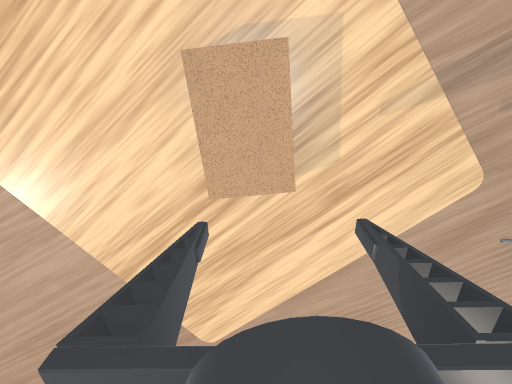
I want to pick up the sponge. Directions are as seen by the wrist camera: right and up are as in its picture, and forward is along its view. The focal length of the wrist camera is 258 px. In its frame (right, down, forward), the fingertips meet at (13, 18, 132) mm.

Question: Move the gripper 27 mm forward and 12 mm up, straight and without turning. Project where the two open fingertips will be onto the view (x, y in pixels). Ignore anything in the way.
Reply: (216, 203) and (338, 200)

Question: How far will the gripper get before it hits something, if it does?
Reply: All the way
